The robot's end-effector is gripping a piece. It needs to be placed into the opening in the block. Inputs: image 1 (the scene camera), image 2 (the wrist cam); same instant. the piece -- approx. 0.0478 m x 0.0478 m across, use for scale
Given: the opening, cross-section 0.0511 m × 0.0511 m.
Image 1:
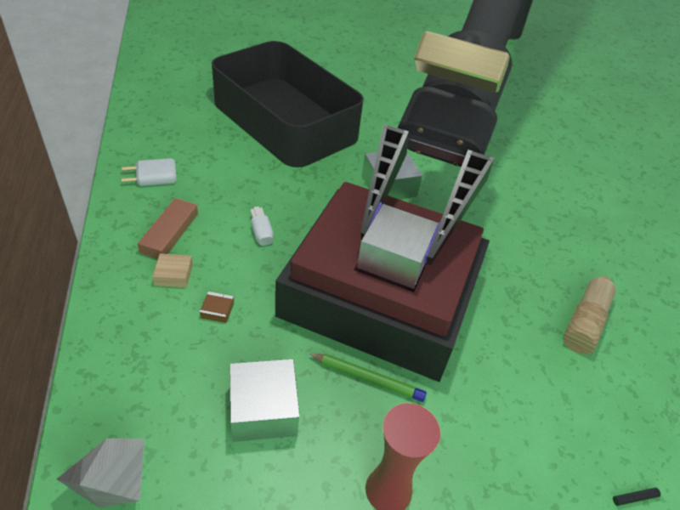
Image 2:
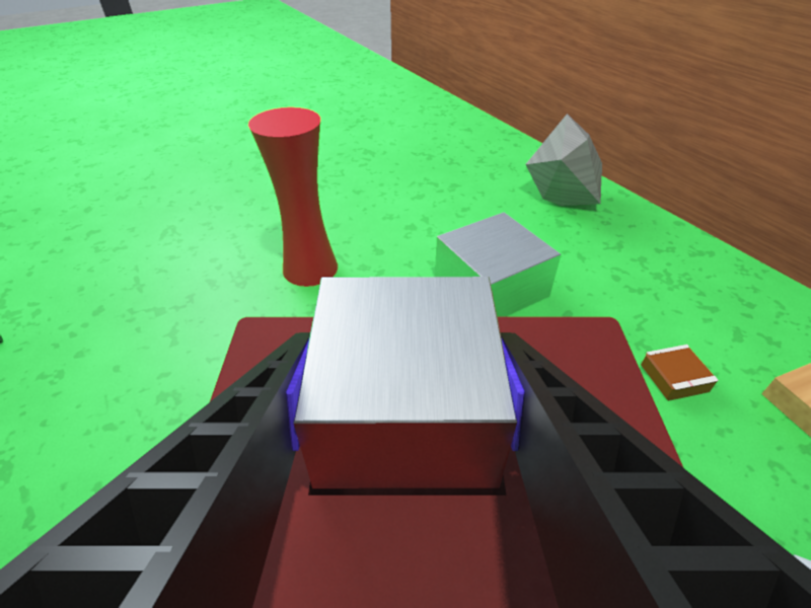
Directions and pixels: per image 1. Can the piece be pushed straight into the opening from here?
Yes. It's lined up and straight, so push it straight in.
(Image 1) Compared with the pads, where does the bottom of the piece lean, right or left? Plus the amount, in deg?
0°
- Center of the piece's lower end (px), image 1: (394, 258)
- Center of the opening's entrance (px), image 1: (393, 260)
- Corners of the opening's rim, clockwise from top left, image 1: (375, 230), (432, 250), (414, 292), (353, 270)
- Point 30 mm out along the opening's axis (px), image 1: (399, 234)
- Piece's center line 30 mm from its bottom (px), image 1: (400, 232)
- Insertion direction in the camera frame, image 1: [-0.09, 0.69, 0.72]
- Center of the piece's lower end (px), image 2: (405, 409)
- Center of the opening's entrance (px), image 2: (407, 411)
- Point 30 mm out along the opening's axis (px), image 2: (407, 343)
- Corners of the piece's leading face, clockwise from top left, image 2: (333, 348), (478, 347), (499, 488), (312, 489)
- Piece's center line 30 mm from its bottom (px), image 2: (405, 340)
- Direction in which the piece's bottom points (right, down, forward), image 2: [0.01, 0.73, 0.69]
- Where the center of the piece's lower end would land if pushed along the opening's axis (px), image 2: (405, 412)
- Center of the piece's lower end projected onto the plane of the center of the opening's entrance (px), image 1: (394, 259)
